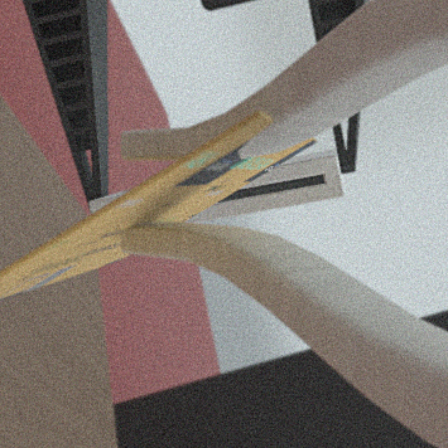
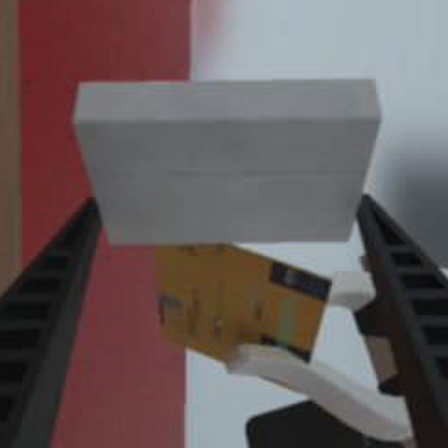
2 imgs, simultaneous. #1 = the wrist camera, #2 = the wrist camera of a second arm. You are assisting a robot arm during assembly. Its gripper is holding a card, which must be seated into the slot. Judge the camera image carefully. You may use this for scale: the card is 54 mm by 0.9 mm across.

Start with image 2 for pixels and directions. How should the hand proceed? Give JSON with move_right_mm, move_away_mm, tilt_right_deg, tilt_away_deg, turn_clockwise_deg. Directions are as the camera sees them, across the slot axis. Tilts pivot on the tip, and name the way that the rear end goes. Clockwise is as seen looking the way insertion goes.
{"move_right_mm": -2.9, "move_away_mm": 0.1, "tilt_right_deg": 2, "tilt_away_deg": 4, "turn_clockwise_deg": 20}
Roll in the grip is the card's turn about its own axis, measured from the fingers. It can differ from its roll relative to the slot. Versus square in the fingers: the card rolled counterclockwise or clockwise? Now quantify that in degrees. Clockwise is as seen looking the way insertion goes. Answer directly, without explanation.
counterclockwise, 31.0°
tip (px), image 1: [214, 201]
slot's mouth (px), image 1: [211, 199]
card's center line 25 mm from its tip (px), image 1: [189, 205]
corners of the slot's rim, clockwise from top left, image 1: [106, 214], [322, 174], [324, 183], [107, 222]
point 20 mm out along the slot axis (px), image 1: [197, 207]
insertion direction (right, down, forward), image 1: [0.23, -0.06, 0.97]
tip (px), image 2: [239, 247]
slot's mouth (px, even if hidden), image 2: [228, 225]
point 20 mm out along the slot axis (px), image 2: [229, 257]
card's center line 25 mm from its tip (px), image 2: [236, 288]
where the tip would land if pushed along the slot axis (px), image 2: [239, 225]
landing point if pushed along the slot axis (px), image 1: [222, 196]
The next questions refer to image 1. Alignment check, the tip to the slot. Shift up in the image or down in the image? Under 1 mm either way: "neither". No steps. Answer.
neither
